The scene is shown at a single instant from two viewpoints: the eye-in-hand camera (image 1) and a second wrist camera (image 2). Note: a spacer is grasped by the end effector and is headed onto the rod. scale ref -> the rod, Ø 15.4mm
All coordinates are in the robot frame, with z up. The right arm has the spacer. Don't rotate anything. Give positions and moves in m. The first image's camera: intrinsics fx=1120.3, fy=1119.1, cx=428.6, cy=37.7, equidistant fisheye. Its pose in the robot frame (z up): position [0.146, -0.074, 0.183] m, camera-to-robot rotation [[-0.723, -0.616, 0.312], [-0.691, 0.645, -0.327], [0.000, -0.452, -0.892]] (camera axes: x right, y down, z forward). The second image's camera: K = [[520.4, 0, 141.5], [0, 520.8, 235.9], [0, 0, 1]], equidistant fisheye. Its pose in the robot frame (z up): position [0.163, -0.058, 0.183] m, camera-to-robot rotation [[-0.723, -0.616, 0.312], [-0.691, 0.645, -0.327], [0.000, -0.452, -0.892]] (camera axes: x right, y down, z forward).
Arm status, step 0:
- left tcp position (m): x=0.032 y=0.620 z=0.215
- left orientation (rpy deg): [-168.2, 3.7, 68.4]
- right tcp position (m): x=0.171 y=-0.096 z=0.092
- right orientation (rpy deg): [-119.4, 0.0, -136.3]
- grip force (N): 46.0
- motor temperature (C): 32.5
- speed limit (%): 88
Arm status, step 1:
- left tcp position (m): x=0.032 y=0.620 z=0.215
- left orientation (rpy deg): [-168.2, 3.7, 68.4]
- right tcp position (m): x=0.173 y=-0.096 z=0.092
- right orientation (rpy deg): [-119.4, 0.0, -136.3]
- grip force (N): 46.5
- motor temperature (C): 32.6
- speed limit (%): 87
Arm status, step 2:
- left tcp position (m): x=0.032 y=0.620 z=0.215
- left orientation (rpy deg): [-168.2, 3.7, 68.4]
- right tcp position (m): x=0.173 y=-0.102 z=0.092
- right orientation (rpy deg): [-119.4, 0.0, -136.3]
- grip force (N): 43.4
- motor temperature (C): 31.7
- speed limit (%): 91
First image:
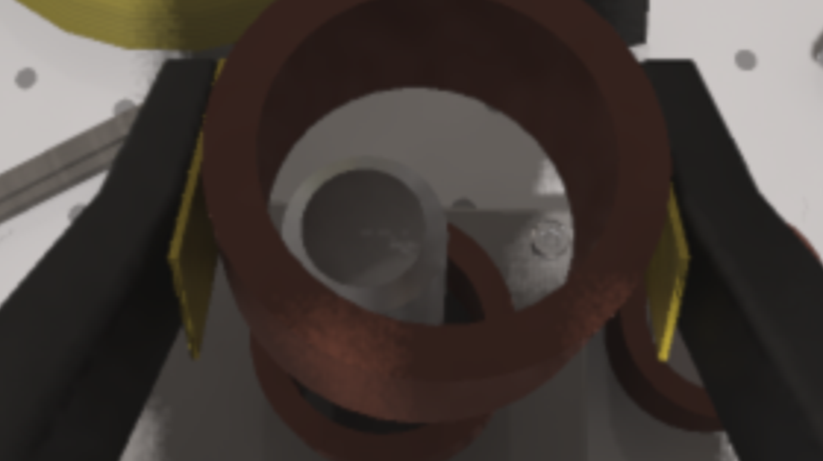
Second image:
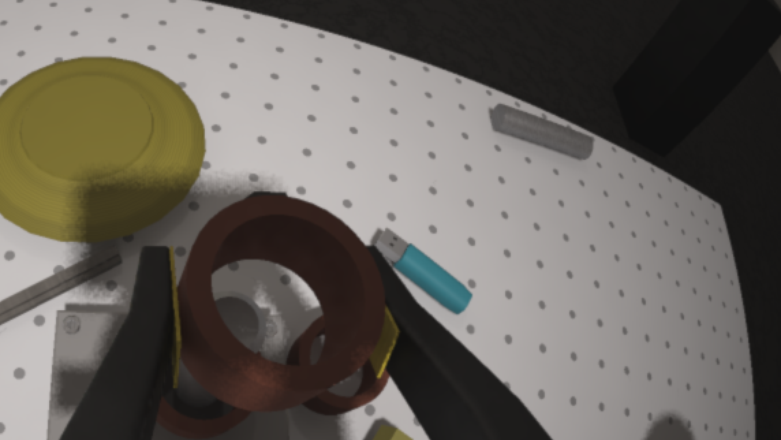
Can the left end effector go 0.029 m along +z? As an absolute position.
x=0.032 y=0.620 z=0.244
